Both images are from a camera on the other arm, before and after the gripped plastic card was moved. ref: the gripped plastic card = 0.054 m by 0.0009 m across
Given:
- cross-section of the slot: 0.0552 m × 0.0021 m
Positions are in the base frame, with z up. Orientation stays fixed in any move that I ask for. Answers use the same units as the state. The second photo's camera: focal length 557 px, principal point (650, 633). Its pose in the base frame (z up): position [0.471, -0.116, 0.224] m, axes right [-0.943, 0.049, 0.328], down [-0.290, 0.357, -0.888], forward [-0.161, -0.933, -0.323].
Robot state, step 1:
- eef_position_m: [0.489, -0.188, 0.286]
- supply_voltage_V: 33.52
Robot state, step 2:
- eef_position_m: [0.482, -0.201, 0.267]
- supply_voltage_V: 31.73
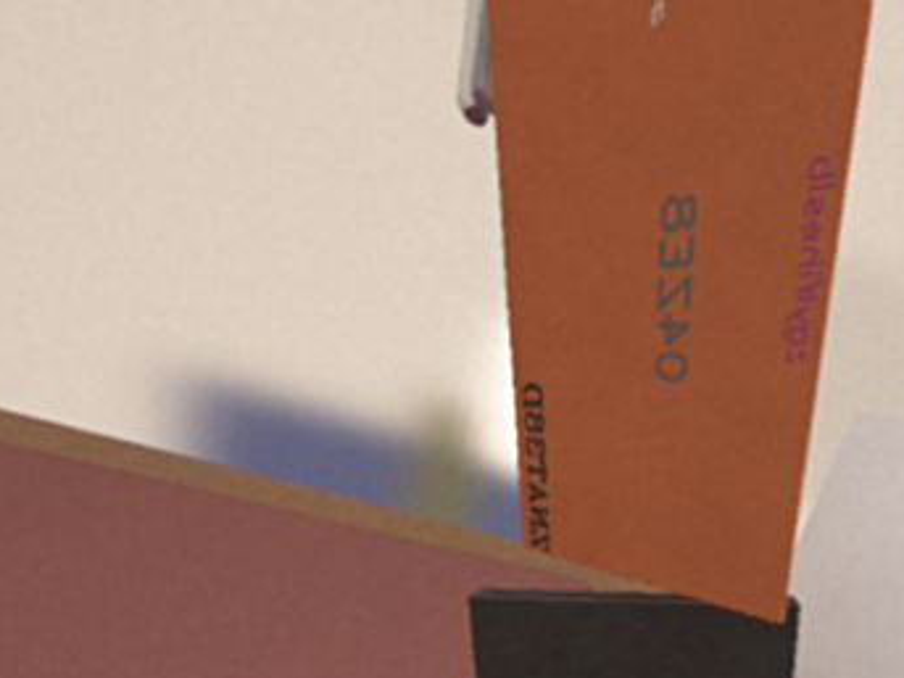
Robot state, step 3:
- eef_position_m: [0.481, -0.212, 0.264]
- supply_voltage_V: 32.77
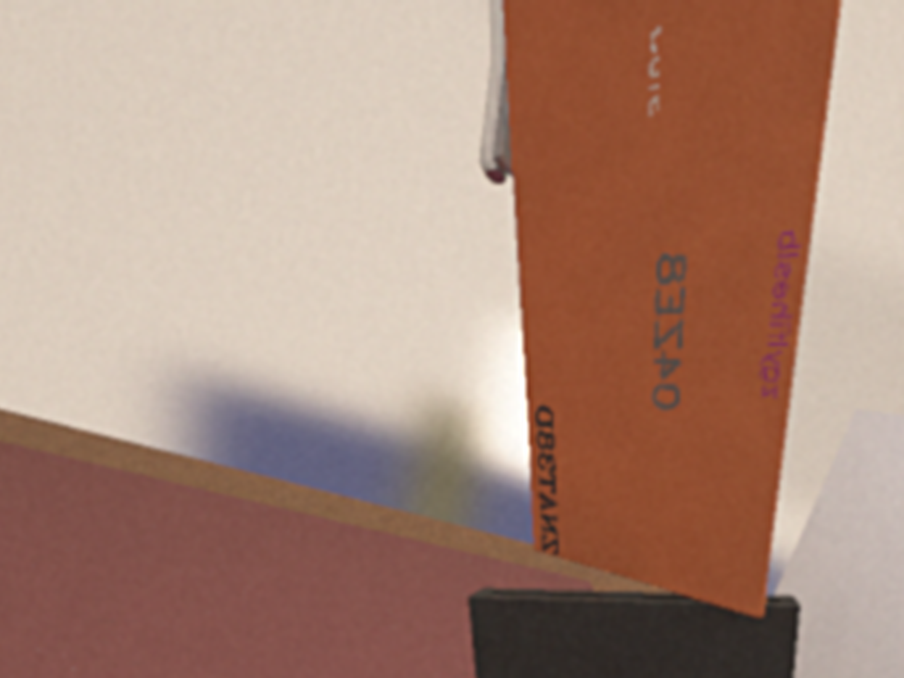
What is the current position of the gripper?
[0.481, -0.212, 0.264]

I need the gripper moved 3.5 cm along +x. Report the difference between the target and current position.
[0.035, 0.000, 0.000]

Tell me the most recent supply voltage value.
32.77 V
